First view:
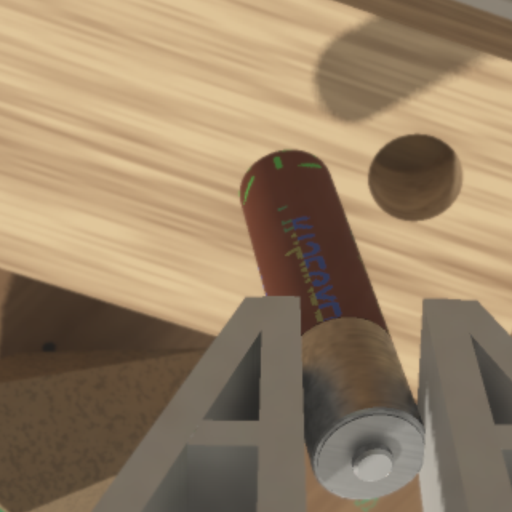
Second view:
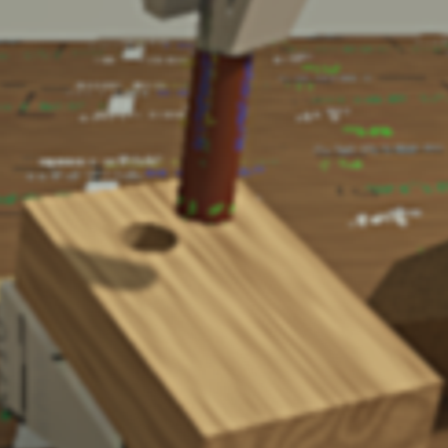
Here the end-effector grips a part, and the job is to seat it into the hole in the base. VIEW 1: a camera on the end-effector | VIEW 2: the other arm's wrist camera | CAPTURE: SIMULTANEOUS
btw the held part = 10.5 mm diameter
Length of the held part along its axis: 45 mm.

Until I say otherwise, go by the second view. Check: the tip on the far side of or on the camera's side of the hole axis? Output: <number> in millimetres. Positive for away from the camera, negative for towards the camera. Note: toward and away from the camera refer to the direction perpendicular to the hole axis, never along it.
-13.6
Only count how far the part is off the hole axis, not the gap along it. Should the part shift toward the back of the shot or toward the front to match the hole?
Toward the back
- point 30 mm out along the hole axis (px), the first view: x=439, y=294
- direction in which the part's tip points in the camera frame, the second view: [-0.13, 0.98, 0.15]
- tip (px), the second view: x=203, y=217
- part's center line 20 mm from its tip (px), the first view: x=319, y=294
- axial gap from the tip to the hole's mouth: 13.7 mm
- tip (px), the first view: x=285, y=187
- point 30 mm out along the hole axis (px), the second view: x=170, y=95
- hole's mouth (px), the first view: x=415, y=178
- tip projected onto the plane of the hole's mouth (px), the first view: x=285, y=141
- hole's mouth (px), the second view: x=148, y=237
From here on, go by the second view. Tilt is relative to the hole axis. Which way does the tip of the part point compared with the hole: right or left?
Right
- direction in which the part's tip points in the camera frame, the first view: [-0.16, -0.49, 0.86]
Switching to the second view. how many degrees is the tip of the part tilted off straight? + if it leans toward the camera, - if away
+12.9°
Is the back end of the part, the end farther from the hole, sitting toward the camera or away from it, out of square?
Away from it
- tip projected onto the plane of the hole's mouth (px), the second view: x=192, y=282
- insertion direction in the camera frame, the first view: [0.00, -0.35, 0.94]
